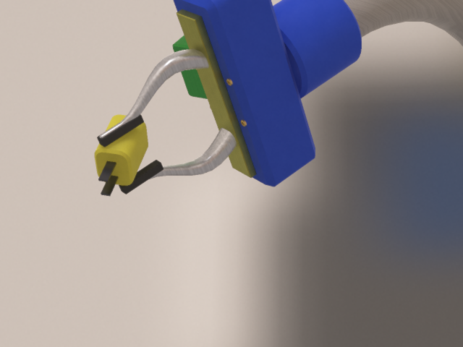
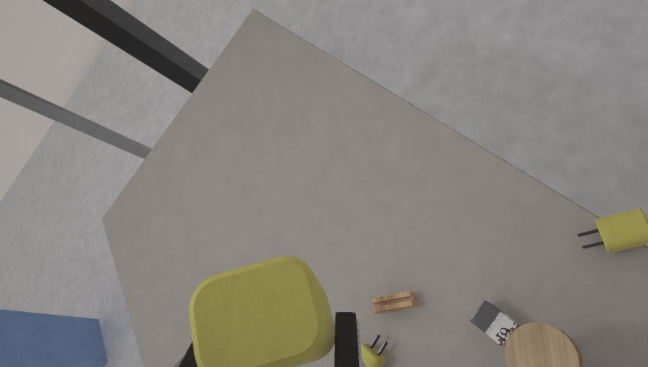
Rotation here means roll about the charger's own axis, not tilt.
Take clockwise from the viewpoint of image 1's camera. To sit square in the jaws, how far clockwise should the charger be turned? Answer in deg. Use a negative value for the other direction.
-16.8
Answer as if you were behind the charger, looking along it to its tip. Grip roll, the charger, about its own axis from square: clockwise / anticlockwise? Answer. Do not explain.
Anticlockwise
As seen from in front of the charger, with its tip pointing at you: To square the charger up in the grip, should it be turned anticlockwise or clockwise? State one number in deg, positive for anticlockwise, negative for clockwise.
16.8
